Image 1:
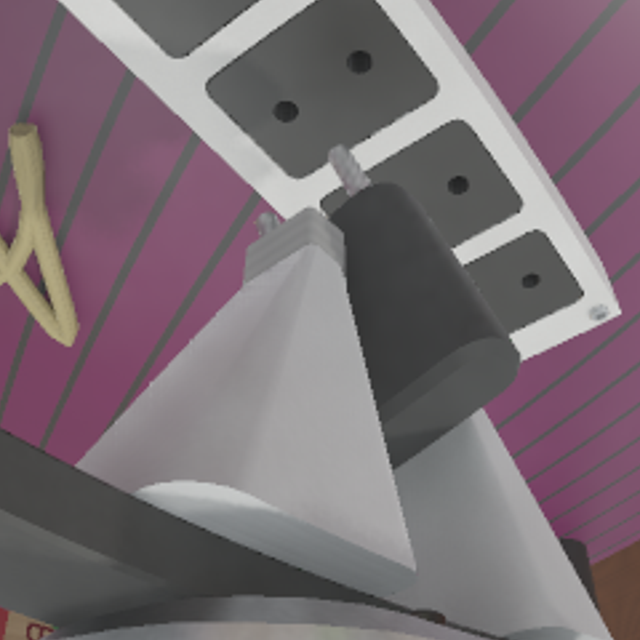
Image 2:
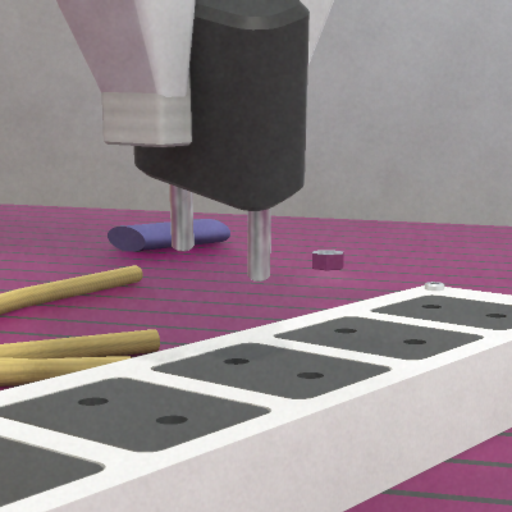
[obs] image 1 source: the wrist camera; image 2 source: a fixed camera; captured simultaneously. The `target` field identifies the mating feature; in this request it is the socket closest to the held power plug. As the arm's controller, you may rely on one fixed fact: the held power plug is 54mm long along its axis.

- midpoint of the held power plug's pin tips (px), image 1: (300, 186)
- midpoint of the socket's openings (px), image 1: (322, 87)
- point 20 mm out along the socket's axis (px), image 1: (320, 139)
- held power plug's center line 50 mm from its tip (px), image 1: (414, 403)
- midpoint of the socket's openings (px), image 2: (272, 368)
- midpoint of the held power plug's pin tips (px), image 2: (220, 262)
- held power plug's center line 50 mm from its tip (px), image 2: (216, 12)
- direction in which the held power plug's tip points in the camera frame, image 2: [-0.07, 0.85, 0.53]
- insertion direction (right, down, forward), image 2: [-0.02, 0.98, 0.19]
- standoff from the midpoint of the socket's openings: 21 mm
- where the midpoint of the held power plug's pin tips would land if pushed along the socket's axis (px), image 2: (221, 366)
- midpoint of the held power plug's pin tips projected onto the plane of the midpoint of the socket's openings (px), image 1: (304, 127)
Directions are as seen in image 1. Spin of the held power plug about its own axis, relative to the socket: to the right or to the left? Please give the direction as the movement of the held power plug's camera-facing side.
left
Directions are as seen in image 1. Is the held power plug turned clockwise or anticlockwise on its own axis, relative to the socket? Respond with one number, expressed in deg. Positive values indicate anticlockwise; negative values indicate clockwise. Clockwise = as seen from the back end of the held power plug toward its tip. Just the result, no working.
2.4
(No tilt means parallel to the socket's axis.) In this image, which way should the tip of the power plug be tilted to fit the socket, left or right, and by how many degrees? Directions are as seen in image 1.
Right, 20.7 degrees
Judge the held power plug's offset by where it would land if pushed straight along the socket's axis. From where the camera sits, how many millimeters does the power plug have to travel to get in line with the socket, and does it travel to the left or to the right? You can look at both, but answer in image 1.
3 mm, to the right
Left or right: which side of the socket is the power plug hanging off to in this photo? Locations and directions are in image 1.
left
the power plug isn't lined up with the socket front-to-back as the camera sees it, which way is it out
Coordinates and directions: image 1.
back, away from the camera
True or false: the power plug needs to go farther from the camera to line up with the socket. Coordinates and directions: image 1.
False
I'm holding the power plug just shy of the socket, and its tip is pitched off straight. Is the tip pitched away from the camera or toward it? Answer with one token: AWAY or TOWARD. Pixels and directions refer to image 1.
TOWARD
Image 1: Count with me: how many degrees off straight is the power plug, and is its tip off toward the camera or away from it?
3.4 degrees, toward the camera.
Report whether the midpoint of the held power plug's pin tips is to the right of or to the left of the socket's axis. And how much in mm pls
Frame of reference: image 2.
left, 10 mm
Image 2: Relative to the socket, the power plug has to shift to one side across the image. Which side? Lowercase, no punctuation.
right
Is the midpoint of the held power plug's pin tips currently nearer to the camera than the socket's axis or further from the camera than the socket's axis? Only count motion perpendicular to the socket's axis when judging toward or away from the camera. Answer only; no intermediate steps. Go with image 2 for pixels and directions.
further
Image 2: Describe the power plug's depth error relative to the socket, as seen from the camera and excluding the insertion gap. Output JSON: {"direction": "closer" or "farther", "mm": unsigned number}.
{"direction": "farther", "mm": 2}
